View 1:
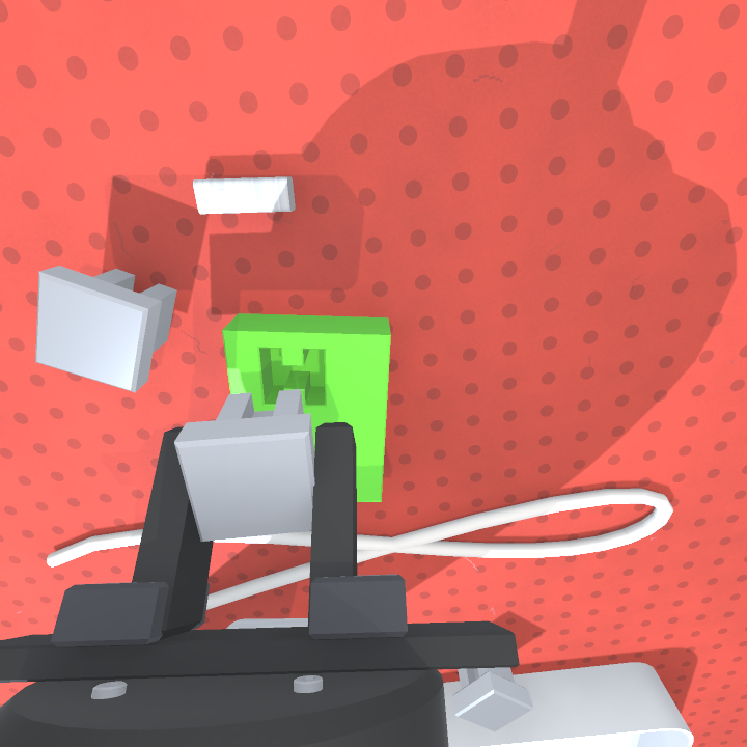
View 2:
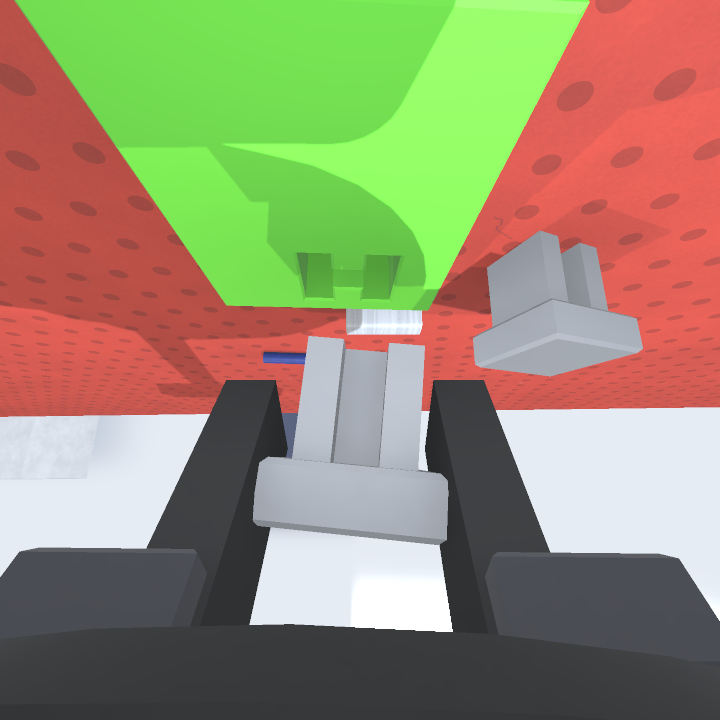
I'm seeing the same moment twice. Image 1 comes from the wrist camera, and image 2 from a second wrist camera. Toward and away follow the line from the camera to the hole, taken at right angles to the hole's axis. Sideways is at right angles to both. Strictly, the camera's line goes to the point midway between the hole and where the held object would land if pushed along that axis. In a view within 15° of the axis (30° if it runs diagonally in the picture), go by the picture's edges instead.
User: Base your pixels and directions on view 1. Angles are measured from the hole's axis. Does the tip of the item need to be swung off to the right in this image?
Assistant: Yes.
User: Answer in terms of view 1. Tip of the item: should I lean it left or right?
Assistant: Right.
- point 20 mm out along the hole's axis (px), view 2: (346, 364)
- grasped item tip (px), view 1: (269, 422)
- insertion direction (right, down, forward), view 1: [-0.02, -0.43, 0.90]
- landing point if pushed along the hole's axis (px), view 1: (282, 391)
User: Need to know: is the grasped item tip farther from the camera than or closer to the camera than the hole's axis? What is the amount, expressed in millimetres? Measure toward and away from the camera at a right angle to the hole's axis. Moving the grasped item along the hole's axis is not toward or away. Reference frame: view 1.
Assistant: farther, 6.2 mm
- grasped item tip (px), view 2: (366, 355)
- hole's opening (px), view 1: (293, 378)
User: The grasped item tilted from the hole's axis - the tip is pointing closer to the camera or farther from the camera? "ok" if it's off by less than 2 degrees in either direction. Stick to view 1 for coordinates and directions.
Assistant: farther
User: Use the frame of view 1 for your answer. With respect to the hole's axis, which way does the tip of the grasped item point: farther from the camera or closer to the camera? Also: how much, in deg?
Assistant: farther, 4 degrees
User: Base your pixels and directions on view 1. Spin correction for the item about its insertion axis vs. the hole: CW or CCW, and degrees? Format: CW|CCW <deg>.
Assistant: CW 4
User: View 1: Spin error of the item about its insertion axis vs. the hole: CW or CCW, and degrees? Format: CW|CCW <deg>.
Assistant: CCW 4
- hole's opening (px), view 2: (348, 280)
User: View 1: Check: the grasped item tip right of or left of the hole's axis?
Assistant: left
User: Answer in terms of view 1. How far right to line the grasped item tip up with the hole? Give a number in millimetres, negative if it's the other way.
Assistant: 1.9
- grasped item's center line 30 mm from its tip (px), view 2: (351, 512)
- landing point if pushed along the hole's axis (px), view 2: (367, 270)
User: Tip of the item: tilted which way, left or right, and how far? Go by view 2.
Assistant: 5° to the right
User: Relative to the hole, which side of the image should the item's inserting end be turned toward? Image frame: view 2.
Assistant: Left
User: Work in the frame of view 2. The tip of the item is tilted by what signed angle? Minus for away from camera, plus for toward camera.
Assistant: +2°
